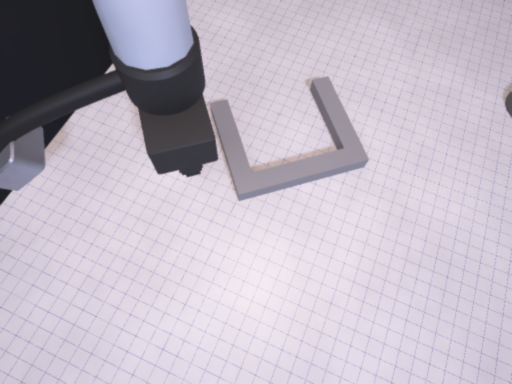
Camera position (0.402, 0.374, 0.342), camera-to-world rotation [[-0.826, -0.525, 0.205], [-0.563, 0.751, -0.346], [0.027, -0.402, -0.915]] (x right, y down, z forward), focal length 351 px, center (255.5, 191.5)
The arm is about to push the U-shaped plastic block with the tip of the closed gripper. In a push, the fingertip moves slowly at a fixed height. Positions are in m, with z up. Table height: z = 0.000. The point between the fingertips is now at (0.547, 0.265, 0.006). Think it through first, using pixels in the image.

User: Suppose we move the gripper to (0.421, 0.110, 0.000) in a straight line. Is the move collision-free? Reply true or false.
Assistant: Path of the gripper's tip: (192, 170) to (362, 131)
Height above the table: 0.006 m to 0.000 m
After 0.031 m, a finger hits the U-shaped plastic block at (225, 151).
Answer: false
